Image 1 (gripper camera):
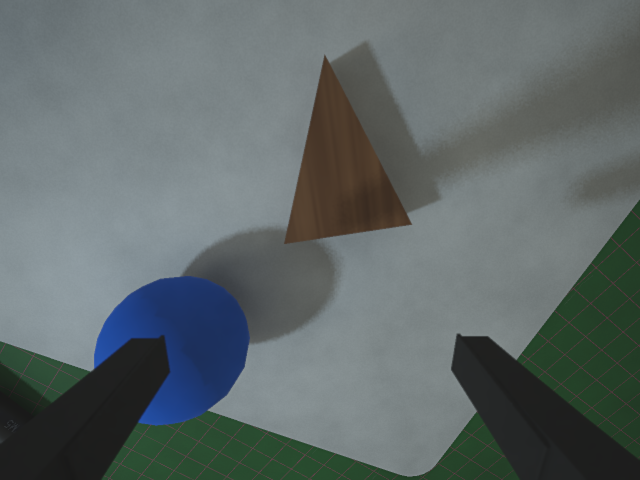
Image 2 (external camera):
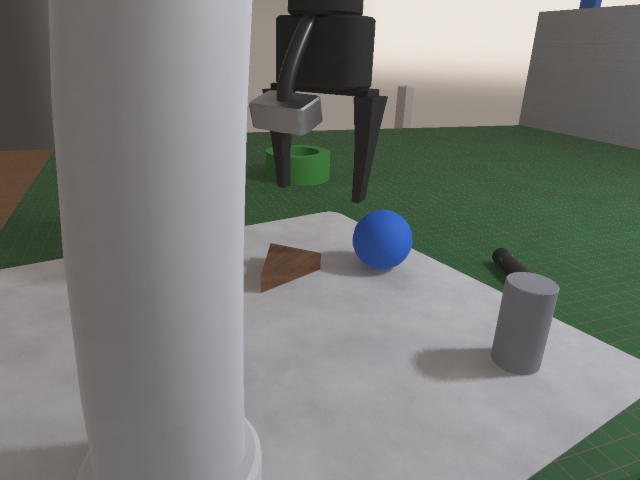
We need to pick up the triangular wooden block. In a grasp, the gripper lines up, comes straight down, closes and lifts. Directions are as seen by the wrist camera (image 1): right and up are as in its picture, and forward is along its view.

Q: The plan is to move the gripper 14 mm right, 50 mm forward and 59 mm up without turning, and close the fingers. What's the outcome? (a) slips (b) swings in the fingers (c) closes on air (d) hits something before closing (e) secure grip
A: e

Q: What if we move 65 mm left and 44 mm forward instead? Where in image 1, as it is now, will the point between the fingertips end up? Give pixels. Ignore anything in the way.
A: (164, 314)

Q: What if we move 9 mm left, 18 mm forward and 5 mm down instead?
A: (288, 347)
